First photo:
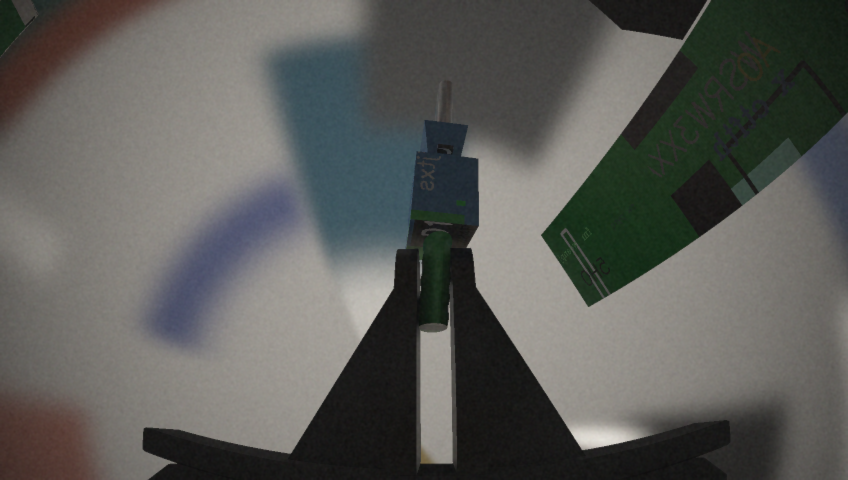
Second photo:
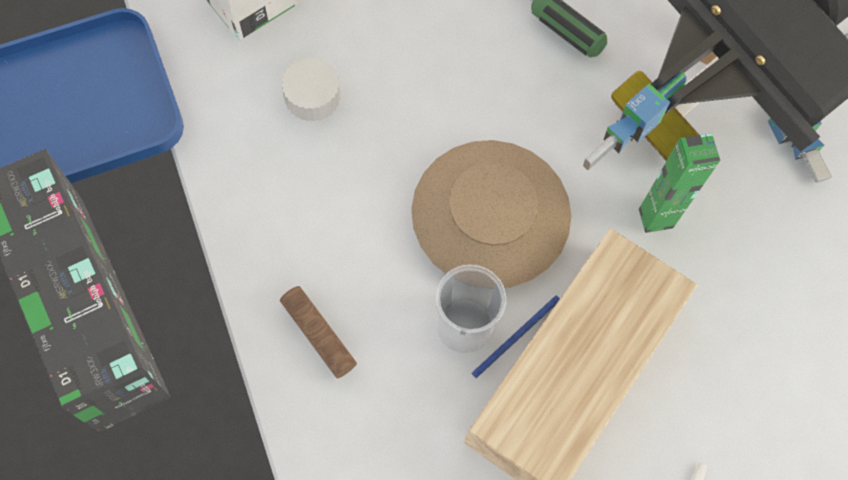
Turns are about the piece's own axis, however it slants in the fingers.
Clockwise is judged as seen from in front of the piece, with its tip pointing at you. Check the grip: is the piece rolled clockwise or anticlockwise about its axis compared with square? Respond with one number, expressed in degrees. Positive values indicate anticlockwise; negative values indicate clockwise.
7
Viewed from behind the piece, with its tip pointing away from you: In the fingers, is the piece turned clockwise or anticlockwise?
Clockwise
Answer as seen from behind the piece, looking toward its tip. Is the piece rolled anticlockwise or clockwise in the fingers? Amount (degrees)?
Clockwise, 7°
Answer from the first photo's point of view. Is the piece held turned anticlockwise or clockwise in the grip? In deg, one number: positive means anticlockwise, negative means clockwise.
-7
